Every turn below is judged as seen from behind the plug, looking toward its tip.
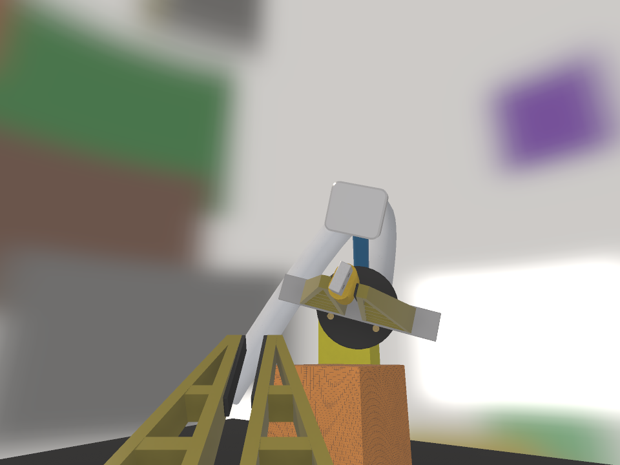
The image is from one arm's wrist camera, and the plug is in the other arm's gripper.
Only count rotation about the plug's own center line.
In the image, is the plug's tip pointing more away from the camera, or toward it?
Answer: toward

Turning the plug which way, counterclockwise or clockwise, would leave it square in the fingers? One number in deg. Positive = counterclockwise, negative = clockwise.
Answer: -11
